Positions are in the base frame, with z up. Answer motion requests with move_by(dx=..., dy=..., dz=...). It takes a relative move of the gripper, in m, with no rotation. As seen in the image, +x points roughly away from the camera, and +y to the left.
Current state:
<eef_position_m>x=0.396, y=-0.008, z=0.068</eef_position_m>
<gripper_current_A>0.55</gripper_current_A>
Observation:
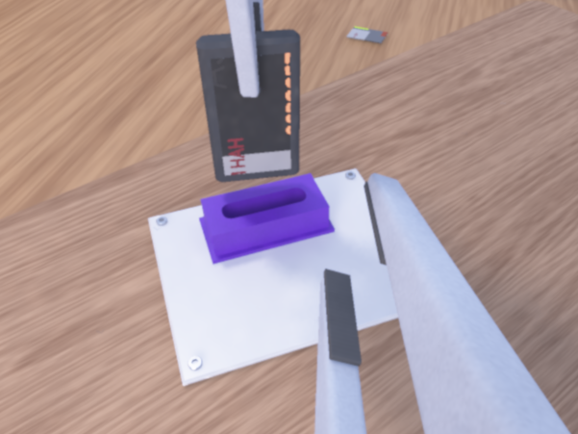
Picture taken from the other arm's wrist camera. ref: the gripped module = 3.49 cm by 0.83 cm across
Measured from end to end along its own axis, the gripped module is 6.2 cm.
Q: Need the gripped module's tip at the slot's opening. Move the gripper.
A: move_by(dx=-0.009, dy=-0.002, dz=-0.008)
